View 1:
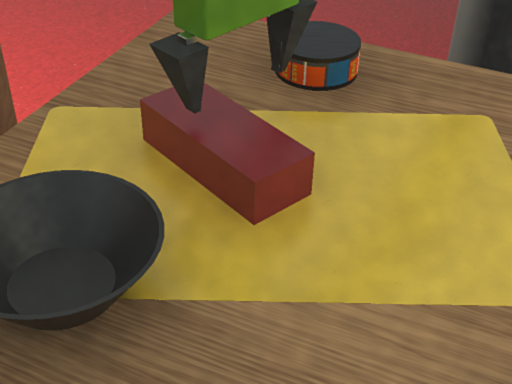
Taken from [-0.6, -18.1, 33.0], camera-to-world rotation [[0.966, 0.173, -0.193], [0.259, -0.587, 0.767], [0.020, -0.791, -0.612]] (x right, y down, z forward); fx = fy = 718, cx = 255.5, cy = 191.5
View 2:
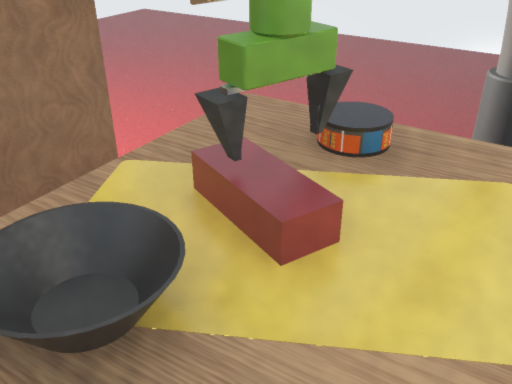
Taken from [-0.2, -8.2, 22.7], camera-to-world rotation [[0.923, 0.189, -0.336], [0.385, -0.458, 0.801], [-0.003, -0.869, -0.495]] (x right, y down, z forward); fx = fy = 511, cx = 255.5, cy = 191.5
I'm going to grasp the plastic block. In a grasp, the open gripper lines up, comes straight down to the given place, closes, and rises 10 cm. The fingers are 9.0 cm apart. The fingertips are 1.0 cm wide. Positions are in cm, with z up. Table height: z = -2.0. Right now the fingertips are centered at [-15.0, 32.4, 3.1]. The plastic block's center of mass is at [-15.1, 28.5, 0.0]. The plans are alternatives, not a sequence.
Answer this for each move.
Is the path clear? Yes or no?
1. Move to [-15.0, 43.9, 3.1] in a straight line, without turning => Yes
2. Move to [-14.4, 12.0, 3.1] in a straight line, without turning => Yes
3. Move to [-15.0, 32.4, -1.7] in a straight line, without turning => No
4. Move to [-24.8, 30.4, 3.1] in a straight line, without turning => Yes
